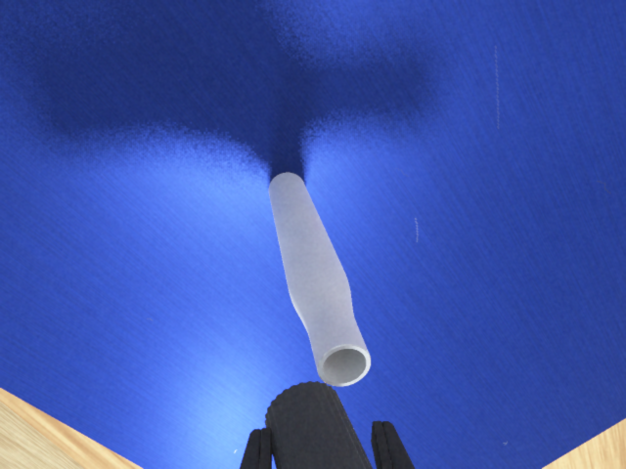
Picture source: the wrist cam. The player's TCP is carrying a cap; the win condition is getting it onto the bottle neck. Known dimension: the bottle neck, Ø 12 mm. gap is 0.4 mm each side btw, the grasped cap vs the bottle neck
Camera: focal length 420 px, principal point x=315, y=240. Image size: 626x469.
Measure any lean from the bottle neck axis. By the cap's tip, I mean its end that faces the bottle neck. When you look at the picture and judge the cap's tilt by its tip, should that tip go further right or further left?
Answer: The tip should go further right.

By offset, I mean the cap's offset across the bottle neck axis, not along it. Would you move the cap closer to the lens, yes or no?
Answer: Yes

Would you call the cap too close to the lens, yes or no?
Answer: No

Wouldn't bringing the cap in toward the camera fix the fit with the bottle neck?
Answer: Yes

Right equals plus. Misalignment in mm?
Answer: -11.2 mm

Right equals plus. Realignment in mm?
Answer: 11.2 mm

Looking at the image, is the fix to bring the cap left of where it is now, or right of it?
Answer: The fix is to bring it right.
